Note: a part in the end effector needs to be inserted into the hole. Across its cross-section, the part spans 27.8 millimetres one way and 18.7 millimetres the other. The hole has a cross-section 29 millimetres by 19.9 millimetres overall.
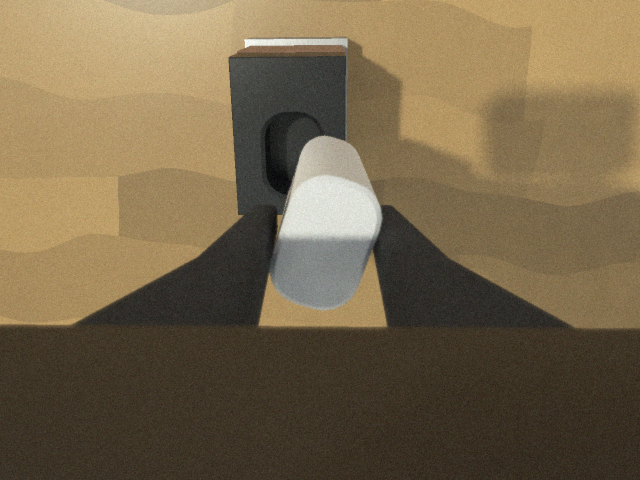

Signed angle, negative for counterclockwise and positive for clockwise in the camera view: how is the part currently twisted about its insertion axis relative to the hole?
19°
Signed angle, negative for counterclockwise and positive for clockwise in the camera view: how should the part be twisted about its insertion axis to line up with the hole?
-19°
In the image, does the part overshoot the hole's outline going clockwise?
Yes.
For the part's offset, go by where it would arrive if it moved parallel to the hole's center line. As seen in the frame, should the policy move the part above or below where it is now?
Above
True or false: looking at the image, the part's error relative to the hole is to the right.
True
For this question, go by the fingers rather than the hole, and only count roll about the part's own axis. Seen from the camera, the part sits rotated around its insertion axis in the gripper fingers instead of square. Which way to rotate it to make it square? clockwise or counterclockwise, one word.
counterclockwise
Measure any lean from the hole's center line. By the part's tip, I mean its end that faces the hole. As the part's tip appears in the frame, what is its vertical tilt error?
Tip tilted down
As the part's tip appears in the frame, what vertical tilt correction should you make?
Tip tilted up
